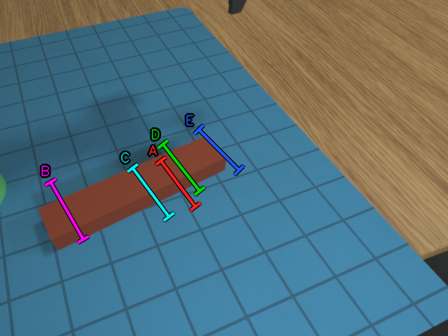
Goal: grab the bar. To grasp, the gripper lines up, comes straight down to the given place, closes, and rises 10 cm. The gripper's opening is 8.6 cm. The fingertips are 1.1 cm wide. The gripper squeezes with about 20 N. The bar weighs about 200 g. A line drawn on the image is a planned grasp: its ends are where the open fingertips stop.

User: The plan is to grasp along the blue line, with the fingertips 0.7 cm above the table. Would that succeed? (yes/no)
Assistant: no
